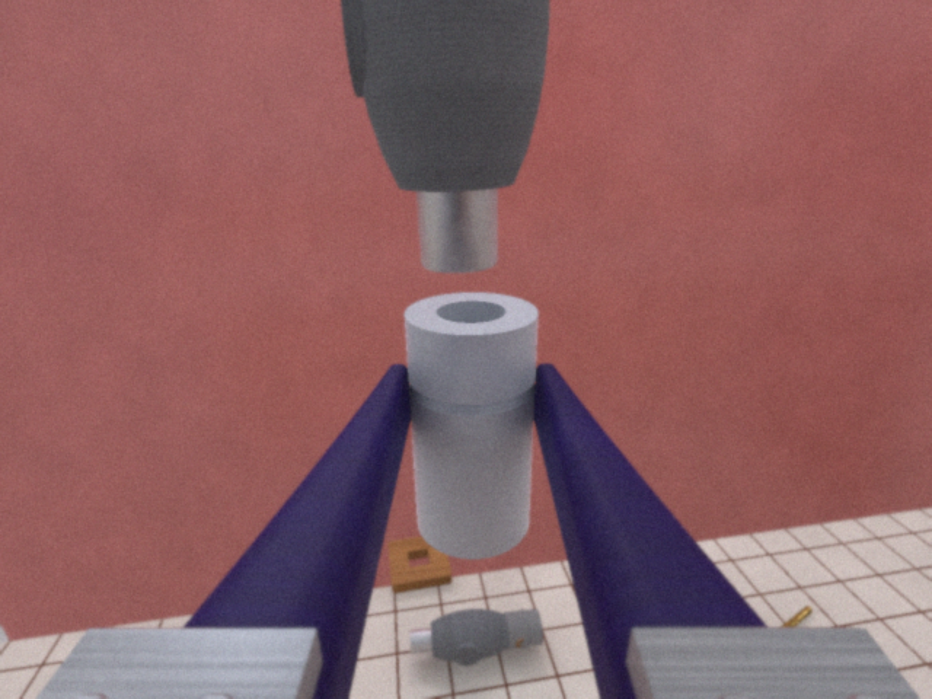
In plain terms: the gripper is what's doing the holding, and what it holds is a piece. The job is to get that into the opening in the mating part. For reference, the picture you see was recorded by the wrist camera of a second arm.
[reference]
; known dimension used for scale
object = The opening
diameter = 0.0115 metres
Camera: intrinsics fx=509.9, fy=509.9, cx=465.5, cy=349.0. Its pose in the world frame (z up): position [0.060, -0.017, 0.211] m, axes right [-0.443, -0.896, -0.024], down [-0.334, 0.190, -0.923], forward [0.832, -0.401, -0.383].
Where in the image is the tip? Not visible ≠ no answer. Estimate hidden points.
x=459, y=263

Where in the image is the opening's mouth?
x=471, y=311

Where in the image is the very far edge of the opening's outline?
x=470, y=300

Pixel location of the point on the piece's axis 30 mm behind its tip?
x=449, y=9

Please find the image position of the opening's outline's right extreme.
x=506, y=310

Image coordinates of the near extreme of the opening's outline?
x=471, y=323

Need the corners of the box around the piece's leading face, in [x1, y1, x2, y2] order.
[423, 255, 495, 273]

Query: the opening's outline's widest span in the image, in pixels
70 px

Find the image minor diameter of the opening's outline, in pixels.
22 px

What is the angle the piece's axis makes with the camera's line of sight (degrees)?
76°

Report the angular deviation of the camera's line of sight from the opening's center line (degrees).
72°

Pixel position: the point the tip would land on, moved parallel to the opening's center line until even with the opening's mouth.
x=460, y=331

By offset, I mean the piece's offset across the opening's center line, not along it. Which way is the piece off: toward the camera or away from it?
Toward the camera, 9.4 mm.

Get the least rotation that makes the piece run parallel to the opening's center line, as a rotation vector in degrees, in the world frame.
[1, 0, 0]

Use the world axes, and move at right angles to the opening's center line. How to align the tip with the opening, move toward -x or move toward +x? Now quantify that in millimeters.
+x, 7.7 mm

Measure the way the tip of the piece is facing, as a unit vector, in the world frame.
[0.01, -0.01, -1.00]

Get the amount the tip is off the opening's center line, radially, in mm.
9.6 mm
